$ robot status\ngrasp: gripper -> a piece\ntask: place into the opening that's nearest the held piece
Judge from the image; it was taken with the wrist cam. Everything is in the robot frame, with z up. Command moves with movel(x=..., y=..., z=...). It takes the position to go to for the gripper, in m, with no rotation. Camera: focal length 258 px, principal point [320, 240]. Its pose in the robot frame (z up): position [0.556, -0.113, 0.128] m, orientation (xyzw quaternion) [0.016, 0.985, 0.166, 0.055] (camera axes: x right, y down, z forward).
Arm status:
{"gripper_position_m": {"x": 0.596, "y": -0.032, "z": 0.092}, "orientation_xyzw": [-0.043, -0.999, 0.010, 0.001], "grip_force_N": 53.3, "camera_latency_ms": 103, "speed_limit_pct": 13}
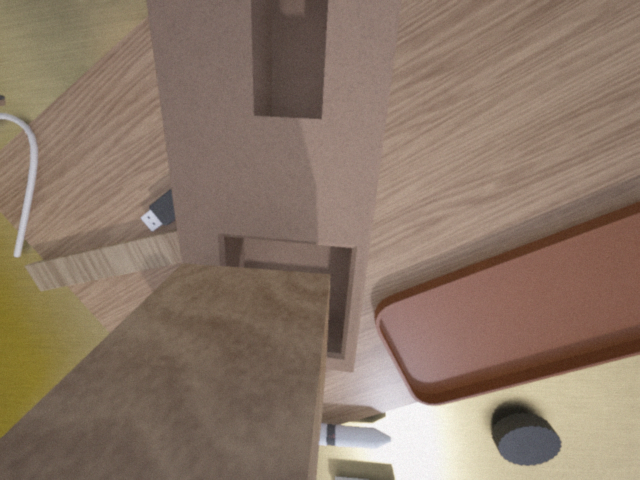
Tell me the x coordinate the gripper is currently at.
0.596
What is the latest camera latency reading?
103 ms
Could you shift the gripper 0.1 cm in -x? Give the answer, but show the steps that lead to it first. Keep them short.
Now at {"x": 0.596, "y": -0.032, "z": 0.092}
Move by {"x": -0.001, "y": 0.000, "z": 0.000}
x: 0.596 - 0.001 = 0.595
y: -0.032 + 0.000 = -0.032
z: 0.092 + 0.000 = 0.092
So: movel(x=0.595, y=-0.032, z=0.092)
